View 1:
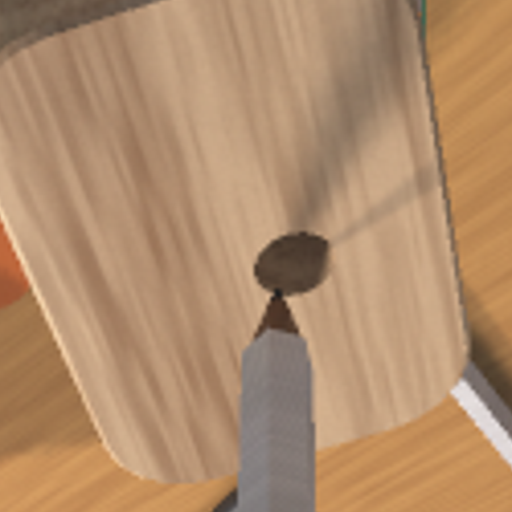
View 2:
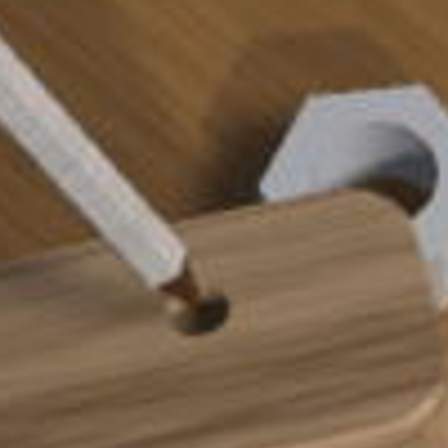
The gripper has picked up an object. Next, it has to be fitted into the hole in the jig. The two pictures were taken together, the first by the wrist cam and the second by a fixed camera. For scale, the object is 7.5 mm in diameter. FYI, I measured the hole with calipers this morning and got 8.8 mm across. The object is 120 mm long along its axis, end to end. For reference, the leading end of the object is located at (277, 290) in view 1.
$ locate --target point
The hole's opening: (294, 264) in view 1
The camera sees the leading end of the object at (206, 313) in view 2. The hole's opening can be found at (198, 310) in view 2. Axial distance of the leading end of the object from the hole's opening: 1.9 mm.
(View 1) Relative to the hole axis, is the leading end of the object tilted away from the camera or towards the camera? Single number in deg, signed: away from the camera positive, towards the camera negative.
18.9

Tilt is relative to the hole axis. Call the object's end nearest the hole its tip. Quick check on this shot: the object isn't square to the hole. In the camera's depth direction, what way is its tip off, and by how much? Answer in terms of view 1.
Away from the camera, 18.9°

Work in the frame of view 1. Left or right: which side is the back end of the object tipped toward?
Left

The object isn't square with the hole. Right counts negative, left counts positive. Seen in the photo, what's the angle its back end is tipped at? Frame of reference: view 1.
6.5°

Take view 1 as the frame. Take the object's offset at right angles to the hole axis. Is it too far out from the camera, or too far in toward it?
Too far out from the camera, 1.0 mm.
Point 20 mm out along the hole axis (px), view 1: (330, 409)
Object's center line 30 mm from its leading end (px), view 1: (277, 447)
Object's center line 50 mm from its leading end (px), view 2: (36, 123)
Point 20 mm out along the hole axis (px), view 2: (178, 209)
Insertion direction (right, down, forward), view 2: [0.06, 0.72, 0.69]
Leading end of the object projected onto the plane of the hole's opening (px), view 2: (208, 322)
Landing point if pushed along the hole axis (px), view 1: (274, 277)

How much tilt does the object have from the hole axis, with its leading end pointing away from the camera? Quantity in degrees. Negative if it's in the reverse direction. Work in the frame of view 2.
7.1
